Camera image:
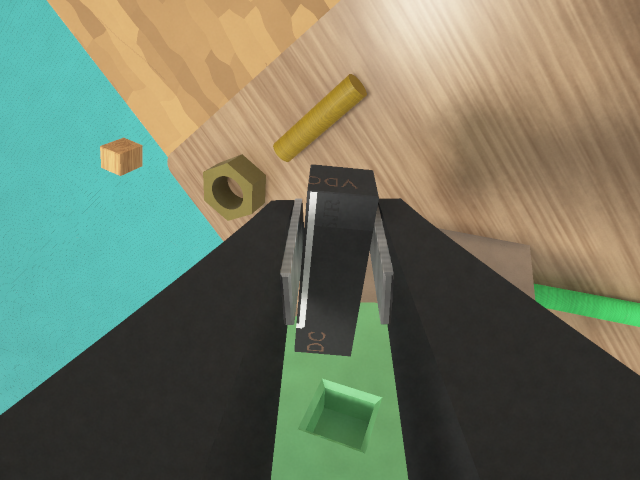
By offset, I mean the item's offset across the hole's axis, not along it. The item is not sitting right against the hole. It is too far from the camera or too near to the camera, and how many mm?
Too far from the camera, by 6.4 mm.
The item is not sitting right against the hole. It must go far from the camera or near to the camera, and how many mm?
Near to the camera, by 6.4 mm.
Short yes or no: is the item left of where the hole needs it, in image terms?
Yes
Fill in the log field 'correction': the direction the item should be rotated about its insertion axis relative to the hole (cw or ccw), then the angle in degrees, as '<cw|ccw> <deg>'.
cw 19.2
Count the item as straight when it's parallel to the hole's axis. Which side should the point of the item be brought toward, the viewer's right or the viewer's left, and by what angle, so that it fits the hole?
The viewer's right, 3.6°
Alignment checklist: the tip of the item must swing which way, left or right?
right
